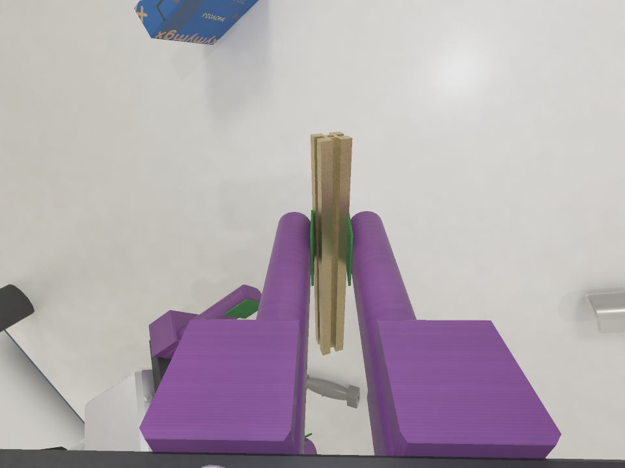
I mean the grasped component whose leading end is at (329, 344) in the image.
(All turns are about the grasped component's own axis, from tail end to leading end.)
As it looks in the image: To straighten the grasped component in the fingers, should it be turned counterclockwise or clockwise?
Clockwise
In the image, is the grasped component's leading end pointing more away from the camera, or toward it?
Away
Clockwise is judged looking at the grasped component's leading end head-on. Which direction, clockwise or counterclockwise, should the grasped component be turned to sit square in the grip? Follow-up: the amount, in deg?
20° counterclockwise
